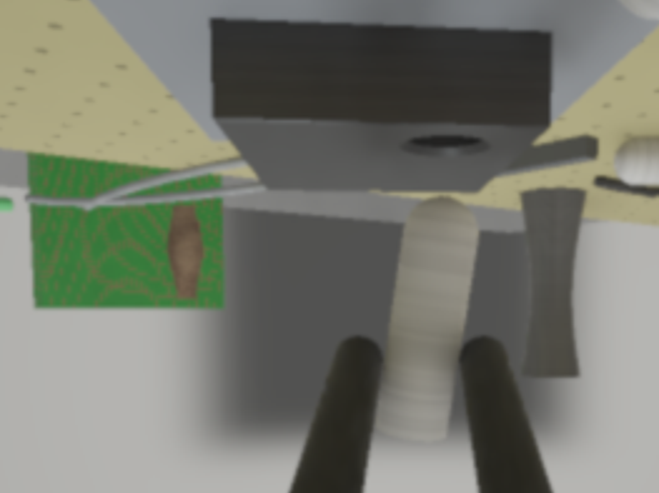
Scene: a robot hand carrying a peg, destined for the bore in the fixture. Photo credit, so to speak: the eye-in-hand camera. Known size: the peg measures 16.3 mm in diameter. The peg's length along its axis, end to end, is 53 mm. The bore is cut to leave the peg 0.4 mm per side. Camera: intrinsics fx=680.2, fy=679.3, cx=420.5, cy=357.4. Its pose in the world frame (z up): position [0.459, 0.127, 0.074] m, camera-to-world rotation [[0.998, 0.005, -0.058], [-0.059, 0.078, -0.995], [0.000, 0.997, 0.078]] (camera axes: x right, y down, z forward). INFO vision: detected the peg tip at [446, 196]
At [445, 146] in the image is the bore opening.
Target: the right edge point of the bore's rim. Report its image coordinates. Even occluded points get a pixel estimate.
[484, 146]
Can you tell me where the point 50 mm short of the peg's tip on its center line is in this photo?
[412, 419]
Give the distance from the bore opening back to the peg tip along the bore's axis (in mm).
11.5 mm
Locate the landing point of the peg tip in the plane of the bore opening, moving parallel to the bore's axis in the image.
[446, 142]
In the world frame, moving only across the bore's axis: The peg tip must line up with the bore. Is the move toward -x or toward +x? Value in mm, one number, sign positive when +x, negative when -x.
-0.4
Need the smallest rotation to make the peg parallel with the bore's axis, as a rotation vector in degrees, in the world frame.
[-3, 9, 0]
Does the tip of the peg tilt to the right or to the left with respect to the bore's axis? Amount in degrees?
right, 9°
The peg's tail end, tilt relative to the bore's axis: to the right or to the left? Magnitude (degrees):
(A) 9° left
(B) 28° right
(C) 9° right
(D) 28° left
A
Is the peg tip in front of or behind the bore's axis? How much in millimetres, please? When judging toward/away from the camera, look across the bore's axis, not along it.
Can't tell exactly from this view: probably between 8.0 mm in front and 3.0 mm behind. I'd look again from closer, or from another side.
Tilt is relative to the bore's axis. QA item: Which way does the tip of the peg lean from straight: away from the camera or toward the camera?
The tip leans 3° toward the camera.
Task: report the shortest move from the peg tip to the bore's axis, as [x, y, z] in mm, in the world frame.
[-0.4, -3.4, 0.0]
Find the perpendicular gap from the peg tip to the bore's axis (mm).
3.4 mm
